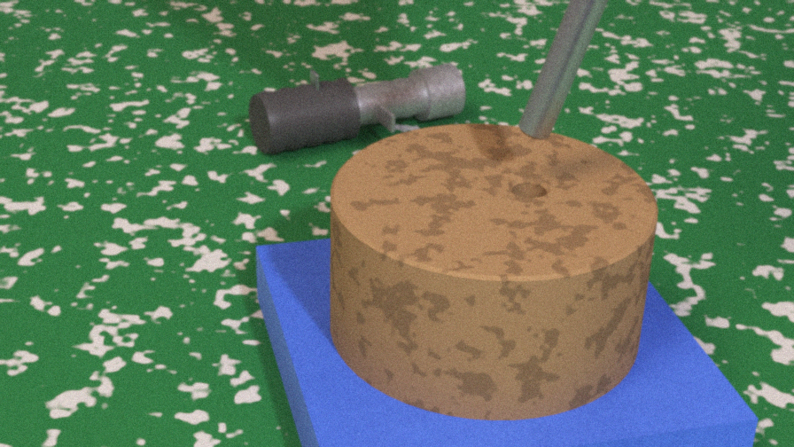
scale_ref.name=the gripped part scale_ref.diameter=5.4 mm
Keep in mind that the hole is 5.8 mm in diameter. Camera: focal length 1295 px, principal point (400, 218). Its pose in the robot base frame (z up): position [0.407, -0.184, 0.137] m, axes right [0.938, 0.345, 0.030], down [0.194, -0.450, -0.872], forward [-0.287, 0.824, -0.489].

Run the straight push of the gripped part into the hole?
Not yet. Tilt the gripped part's rear end 17 deg left, pivoting on its leading end. Move the gripped part 1.5 mm to the near side. Then push it straight in.
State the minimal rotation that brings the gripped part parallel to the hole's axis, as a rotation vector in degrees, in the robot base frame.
[5, -16, 0]
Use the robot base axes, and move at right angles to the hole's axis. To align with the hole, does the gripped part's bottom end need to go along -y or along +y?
-y
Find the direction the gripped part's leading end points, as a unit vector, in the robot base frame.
[-0.27, -0.09, -0.96]
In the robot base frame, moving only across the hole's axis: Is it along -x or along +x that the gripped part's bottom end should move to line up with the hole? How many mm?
0.6 mm +x
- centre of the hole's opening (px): (529, 187)
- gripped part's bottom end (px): (532, 133)
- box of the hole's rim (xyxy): [512, 179, 546, 195]
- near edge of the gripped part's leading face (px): (532, 138)
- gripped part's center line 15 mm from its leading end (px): (567, 51)
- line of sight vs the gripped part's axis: 68 deg
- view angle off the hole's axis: 62 deg
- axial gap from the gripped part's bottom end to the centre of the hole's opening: 9.3 mm
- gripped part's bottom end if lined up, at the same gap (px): (534, 137)
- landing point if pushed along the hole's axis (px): (528, 183)
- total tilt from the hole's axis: 17 deg
